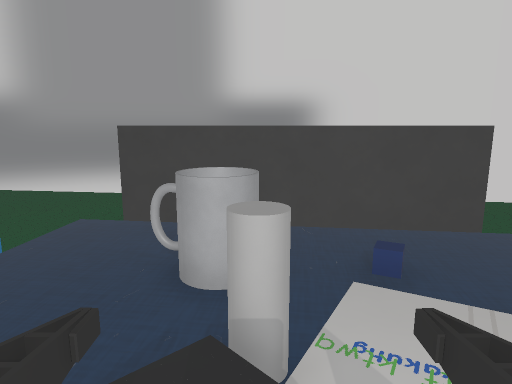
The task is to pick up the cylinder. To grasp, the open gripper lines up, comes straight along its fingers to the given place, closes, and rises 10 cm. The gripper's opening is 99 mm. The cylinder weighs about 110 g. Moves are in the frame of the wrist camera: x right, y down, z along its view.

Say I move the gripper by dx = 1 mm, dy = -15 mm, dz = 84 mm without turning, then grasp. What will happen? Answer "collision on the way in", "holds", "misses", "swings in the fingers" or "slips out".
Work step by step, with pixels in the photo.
Open fingertips: (168, 238) and (348, 238)
Their height above the table: 95 mm
Way in: clear.
Between the pads: nothing. They close 3 mm short of it.
Answer: misses

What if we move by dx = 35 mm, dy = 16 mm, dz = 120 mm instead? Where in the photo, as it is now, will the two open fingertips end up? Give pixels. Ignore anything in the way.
(234, 278) and (387, 278)

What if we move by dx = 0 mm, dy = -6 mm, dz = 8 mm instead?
(110, 292) and (403, 293)

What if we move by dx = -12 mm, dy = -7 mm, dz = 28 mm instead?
(101, 277) and (353, 278)

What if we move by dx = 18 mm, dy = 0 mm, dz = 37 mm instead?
(182, 288) and (418, 288)
